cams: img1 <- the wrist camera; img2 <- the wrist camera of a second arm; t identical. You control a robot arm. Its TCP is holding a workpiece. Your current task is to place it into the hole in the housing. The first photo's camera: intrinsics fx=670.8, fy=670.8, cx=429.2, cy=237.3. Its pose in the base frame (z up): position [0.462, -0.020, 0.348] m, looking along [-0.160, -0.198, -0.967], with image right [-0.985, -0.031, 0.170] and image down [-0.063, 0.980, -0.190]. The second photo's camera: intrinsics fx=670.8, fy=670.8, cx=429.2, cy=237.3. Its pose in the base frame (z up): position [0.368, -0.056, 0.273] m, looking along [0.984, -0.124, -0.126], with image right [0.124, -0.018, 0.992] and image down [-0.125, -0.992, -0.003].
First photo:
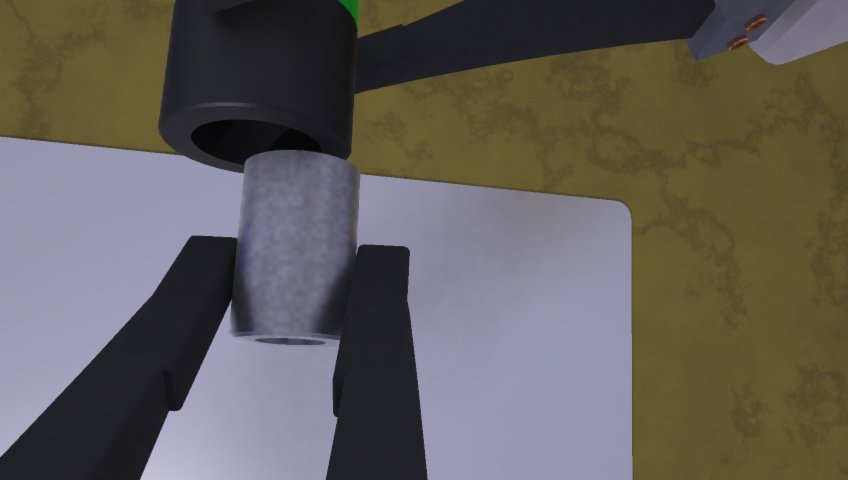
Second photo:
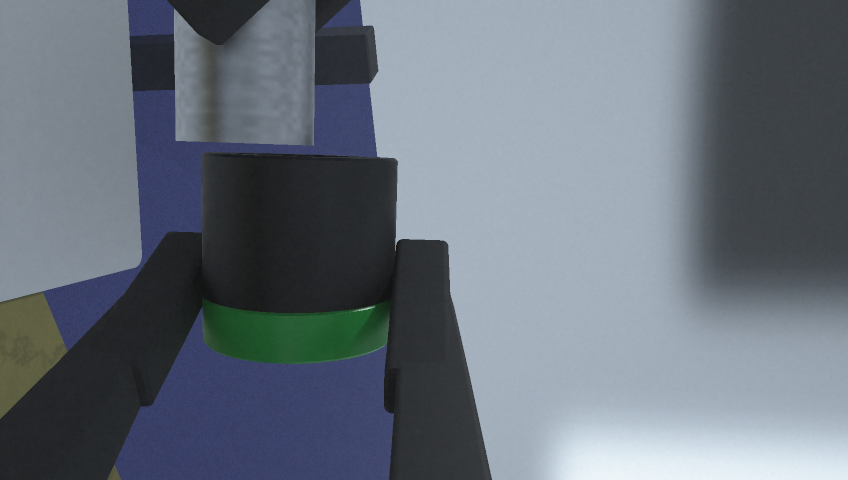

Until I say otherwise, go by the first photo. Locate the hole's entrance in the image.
[257, 145]
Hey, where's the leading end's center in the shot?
[303, 171]
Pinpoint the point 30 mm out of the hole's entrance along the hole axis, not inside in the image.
[241, 328]
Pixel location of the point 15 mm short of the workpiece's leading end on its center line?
[297, 254]
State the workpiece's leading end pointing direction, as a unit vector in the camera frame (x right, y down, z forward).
[0.02, -0.97, 0.25]
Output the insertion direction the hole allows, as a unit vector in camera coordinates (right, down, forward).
[0.02, -0.97, 0.25]
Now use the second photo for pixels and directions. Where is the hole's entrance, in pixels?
[302, 155]
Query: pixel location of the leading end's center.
[246, 143]
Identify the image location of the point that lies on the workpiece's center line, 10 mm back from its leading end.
[246, 75]
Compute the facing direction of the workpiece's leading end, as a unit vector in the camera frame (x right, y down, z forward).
[-0.03, 0.99, 0.13]
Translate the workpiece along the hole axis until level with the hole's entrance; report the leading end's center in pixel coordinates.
[246, 154]
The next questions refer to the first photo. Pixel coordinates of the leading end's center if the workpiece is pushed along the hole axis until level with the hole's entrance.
[303, 162]
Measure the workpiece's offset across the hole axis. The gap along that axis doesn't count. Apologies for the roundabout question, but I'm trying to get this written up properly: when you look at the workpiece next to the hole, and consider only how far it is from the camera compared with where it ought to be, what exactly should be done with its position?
Move it closer to the camera
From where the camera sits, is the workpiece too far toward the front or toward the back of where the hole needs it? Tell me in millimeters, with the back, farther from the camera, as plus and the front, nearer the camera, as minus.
+6 mm
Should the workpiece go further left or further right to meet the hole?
left
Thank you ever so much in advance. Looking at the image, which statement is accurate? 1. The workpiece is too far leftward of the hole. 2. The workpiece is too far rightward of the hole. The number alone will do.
2
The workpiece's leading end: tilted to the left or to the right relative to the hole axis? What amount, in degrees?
0°
